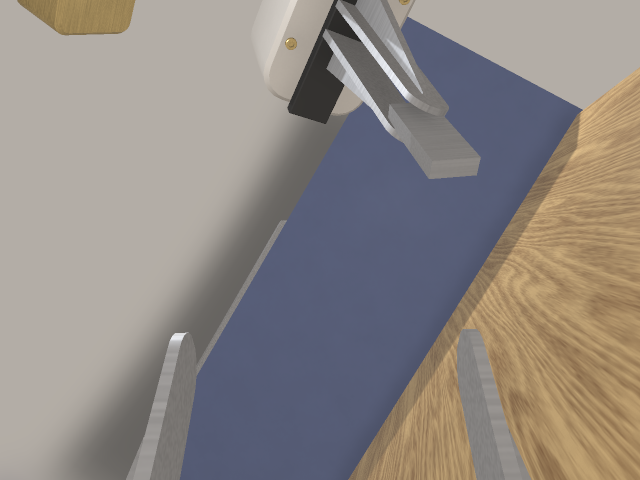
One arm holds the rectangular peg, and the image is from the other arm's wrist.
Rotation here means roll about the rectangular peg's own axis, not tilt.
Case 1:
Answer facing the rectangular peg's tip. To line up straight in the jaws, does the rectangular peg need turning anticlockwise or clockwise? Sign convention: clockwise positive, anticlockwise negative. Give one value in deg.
22
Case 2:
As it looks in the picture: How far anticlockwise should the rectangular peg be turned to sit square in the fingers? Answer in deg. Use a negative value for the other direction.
-22
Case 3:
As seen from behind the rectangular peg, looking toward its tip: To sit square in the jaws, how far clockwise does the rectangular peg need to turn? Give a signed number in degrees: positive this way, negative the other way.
-22
